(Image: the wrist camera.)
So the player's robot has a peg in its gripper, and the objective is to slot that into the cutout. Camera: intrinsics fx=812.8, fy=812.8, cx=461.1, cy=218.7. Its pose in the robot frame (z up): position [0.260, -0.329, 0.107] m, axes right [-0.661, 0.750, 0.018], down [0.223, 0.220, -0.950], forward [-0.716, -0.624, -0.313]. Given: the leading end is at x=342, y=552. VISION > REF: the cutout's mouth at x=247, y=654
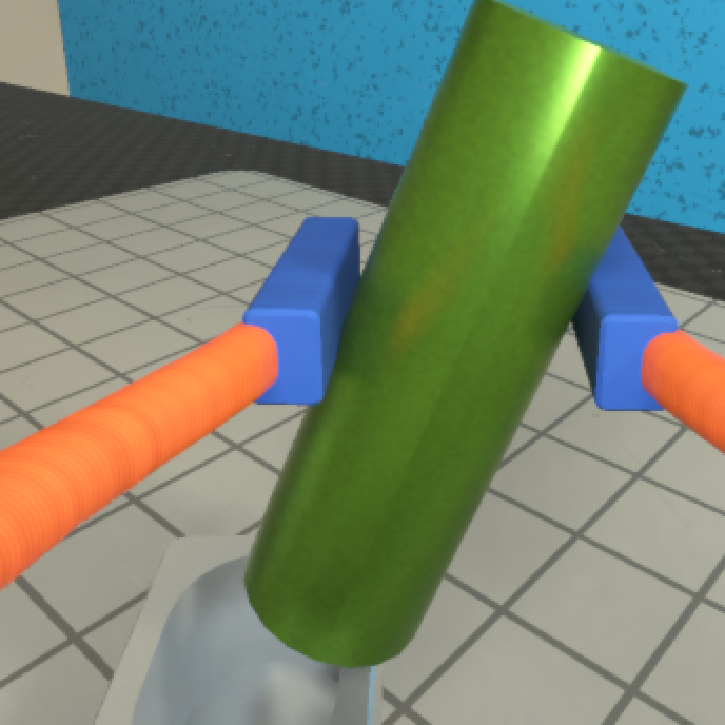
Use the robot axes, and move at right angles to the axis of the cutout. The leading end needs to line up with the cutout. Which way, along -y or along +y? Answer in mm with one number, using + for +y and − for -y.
-1.6

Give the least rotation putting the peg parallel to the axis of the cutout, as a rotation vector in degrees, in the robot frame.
[15, 15, 0]

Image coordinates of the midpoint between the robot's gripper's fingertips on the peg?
x=461, y=255

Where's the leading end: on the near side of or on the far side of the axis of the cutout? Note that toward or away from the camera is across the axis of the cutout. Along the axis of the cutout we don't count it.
far side

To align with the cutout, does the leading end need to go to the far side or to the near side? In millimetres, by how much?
6.8 mm to the near side

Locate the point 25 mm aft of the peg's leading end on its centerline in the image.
x=413, y=394

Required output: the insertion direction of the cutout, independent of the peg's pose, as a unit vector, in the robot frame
[0.00, 0.00, -1.00]

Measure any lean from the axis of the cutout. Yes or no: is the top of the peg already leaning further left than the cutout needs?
no

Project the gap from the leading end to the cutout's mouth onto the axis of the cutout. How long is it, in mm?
7.3 mm

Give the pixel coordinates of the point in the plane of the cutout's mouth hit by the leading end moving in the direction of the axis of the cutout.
x=343, y=597

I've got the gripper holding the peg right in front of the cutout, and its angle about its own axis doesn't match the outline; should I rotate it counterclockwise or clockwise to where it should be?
Rotate it 3.8° counterclockwise.

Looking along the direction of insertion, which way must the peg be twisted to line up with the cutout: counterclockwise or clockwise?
counterclockwise

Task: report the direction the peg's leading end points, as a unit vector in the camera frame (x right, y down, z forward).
[-0.39, 0.88, 0.27]

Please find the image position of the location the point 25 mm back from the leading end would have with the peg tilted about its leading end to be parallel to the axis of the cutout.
x=336, y=382

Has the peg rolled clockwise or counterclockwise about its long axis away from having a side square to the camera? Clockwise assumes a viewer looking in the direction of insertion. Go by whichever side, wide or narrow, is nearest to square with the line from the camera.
counterclockwise

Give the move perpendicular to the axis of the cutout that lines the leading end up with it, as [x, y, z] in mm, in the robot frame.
[13.9, -1.6, 0.0]

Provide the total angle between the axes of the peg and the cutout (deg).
21.7
